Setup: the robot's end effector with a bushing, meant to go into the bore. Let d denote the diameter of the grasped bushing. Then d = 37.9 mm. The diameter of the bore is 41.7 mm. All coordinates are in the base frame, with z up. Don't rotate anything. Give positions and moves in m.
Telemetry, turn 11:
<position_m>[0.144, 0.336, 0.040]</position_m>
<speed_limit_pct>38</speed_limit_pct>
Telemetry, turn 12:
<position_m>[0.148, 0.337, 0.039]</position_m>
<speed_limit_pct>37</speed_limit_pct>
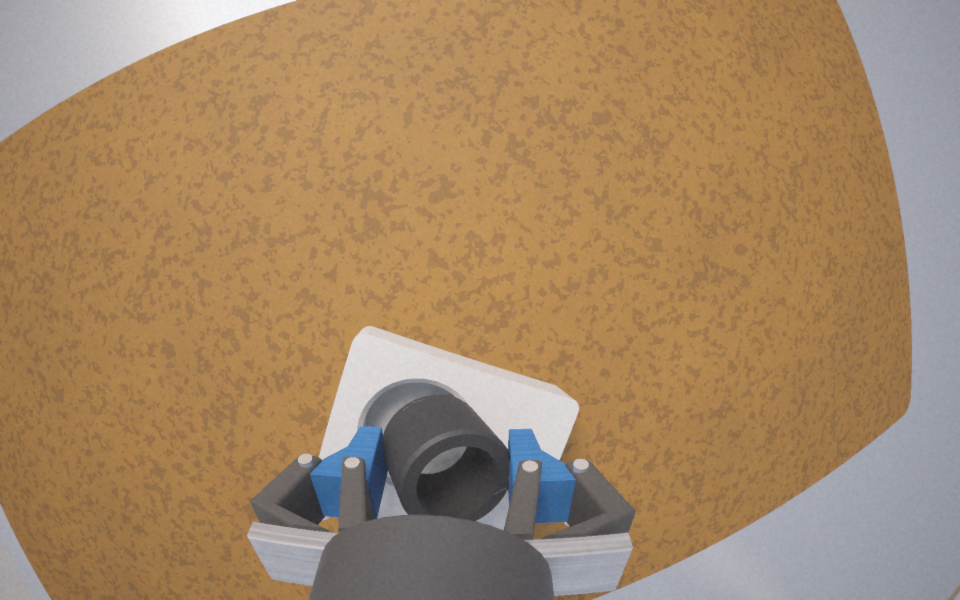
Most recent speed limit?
37%
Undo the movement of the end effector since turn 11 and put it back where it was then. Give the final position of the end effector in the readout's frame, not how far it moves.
[0.144, 0.336, 0.040]
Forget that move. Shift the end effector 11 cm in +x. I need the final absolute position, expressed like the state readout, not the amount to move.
[0.258, 0.337, 0.039]
